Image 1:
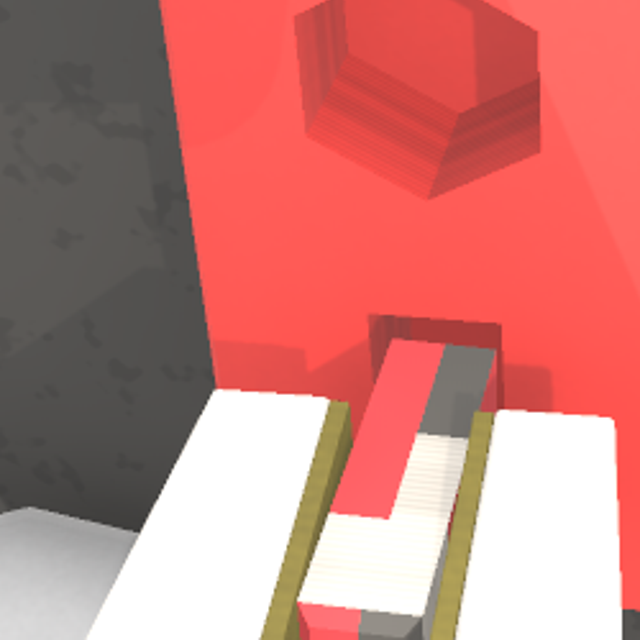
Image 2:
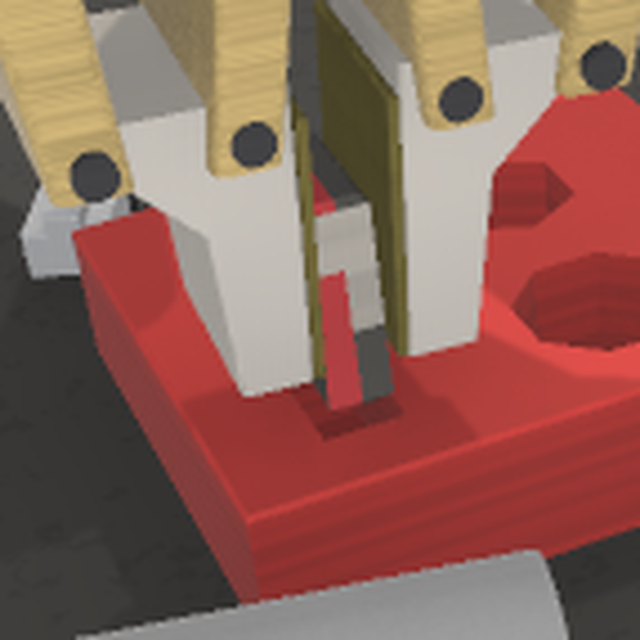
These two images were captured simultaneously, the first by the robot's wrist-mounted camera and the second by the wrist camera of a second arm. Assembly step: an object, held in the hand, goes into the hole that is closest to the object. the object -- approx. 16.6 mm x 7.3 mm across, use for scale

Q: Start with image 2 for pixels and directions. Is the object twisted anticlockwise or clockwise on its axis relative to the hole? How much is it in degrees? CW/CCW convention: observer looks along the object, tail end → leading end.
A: Clockwise, 1.9°

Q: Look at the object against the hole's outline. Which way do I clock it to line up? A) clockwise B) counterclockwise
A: B

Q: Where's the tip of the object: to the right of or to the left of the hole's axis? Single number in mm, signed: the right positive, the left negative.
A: 1

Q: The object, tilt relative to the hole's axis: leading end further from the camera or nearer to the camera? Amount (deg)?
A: 0.0°

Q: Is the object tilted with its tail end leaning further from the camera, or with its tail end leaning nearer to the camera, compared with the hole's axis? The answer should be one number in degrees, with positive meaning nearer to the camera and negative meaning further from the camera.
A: 0.0
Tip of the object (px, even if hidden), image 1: (448, 426)
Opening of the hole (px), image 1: (440, 420)
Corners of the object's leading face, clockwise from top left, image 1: (408, 341), (485, 349), (486, 505), (413, 497)
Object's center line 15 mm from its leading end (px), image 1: (400, 588)
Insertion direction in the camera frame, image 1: [0.11, -0.48, 0.87]
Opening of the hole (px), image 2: (334, 384)
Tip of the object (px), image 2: (338, 370)
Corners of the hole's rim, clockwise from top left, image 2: (266, 356), (344, 332), (406, 414), (324, 441)
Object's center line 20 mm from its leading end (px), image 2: (314, 210)
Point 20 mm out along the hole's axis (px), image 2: (310, 225)
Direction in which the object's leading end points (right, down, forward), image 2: [0.09, 0.77, 0.63]
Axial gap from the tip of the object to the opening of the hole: 1 mm
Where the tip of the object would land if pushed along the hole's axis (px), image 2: (339, 379)
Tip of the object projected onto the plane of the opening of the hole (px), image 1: (451, 414)
